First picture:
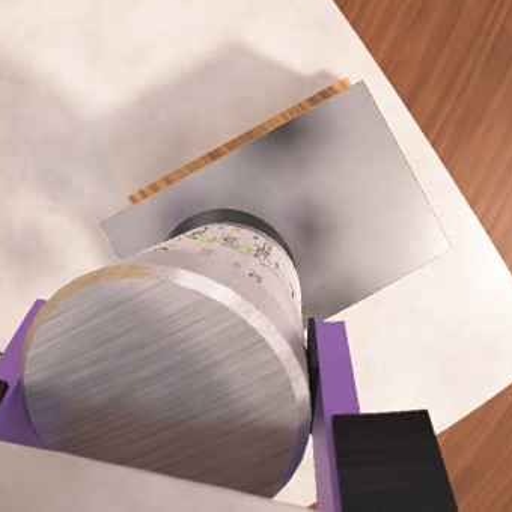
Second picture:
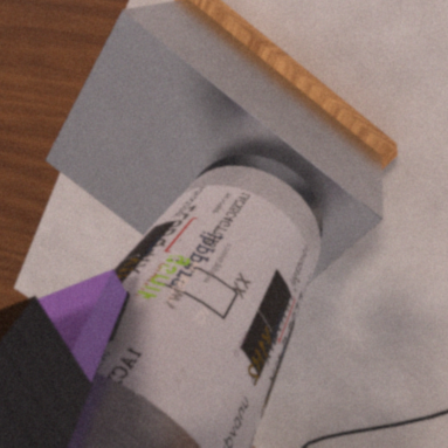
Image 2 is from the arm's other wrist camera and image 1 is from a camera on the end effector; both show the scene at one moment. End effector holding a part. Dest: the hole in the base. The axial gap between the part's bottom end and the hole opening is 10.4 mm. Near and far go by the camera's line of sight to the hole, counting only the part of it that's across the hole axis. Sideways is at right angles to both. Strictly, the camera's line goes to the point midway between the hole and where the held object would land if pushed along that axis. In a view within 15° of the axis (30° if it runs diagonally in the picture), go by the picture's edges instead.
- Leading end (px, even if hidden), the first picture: [227, 293]
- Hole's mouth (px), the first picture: [225, 277]
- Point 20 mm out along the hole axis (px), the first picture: [219, 294]
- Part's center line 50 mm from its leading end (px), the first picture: [203, 332]
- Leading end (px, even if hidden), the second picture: [250, 228]
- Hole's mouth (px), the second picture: [252, 219]
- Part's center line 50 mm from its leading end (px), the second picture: [182, 337]
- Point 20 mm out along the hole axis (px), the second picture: [237, 249]
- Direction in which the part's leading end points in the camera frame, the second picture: [0.35, -0.45, 0.82]
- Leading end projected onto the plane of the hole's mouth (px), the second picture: [257, 213]
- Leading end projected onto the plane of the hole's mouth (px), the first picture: [230, 284]
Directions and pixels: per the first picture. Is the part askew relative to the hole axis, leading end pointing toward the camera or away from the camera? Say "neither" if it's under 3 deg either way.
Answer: Away
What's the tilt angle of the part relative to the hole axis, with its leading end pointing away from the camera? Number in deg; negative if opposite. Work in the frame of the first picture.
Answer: 6
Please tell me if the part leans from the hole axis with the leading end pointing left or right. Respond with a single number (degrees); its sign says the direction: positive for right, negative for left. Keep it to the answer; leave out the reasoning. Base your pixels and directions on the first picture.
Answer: 3
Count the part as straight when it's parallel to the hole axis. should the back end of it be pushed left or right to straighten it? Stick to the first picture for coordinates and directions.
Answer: right
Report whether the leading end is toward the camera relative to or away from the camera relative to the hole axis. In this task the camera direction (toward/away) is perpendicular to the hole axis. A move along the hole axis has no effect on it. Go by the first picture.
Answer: Away
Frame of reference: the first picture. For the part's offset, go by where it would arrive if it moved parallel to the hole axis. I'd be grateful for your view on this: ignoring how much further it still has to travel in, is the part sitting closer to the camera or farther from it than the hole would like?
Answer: farther
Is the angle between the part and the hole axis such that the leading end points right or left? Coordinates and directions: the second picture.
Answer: Right
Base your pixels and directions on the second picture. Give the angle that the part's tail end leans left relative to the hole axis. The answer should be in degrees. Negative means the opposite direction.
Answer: 4
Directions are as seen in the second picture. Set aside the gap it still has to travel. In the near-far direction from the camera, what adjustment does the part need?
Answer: Move it farther from the camera.
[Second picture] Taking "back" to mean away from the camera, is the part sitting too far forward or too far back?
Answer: too far forward
